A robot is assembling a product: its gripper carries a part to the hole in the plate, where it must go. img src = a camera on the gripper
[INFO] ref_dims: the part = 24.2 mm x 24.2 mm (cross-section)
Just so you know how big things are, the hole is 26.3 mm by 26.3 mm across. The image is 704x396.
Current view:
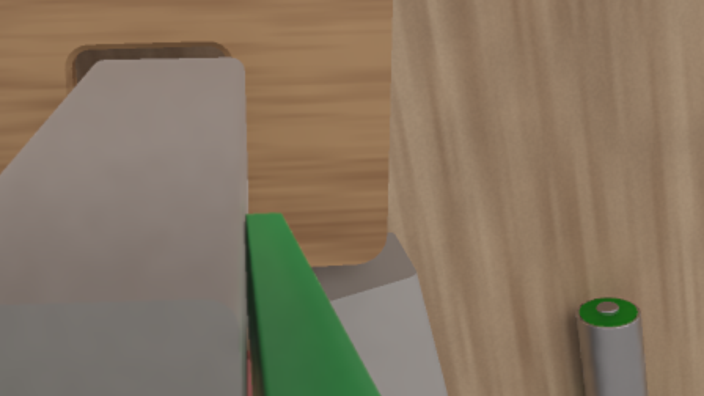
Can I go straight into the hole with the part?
Not yet. Tilt the part's rear end 3 degrees right, pivoting on its tip. Move the part 3 mm left and 1 mm down in the image. Then guide it straight in.
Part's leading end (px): (171, 132)
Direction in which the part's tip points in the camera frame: [-0.04, -0.32, 0.95]
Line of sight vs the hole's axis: 15 degrees
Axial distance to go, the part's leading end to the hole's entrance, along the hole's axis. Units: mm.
Can't tell exactly from nearly end-on: probably 4 to 20 mm. A side view would help.
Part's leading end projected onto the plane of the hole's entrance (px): (173, 119)
